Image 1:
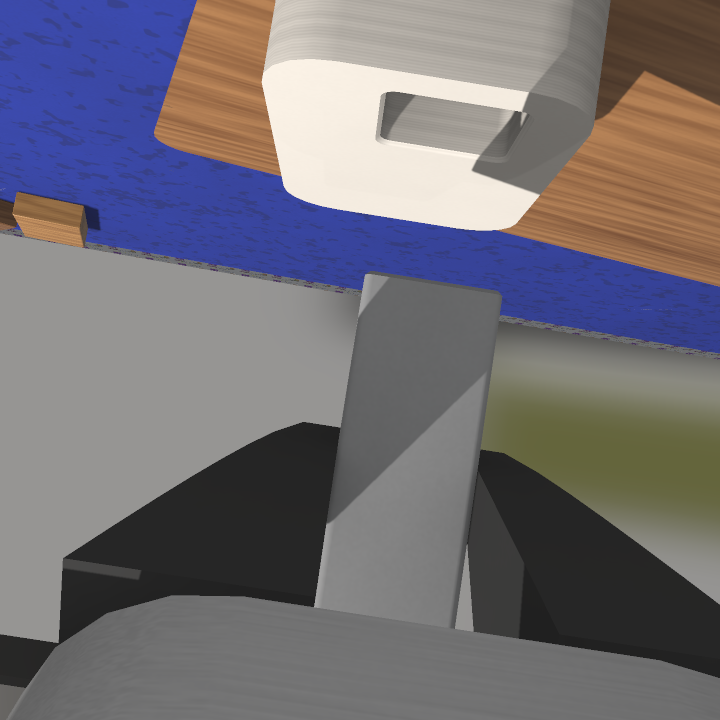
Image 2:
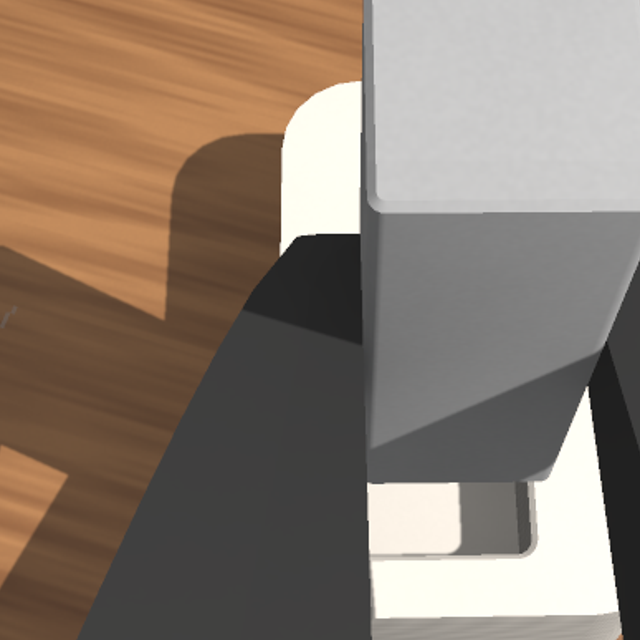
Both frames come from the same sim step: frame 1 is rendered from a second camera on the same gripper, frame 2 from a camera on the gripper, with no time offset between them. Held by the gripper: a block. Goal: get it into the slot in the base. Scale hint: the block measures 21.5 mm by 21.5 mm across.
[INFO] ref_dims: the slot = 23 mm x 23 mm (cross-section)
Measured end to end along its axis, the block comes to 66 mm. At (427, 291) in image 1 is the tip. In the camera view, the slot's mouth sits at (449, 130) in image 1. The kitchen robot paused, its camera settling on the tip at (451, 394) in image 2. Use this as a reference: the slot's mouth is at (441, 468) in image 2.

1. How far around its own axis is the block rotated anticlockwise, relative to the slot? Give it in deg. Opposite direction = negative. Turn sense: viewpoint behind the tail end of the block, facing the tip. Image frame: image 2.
0
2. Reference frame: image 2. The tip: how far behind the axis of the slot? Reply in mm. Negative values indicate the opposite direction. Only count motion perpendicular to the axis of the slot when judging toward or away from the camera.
-0.1
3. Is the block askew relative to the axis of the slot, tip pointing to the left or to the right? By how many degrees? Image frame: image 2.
0°
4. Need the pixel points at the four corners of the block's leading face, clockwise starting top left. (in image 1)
(370, 270), (499, 291), (477, 310), (365, 292)
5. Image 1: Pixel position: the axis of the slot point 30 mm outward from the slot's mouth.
(423, 304)
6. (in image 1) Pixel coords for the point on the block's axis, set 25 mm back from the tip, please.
(405, 441)
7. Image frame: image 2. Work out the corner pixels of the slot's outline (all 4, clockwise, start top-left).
(354, 388), (521, 386), (533, 552), (356, 555)
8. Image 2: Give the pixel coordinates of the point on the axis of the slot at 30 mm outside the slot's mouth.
(456, 387)
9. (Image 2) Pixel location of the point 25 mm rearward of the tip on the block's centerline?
(468, 305)
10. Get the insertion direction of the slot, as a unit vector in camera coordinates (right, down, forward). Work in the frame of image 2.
[-0.02, 0.45, 0.89]
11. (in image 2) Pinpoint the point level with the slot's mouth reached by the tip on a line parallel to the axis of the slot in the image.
(438, 468)
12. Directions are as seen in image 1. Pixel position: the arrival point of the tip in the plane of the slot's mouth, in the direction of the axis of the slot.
(452, 130)
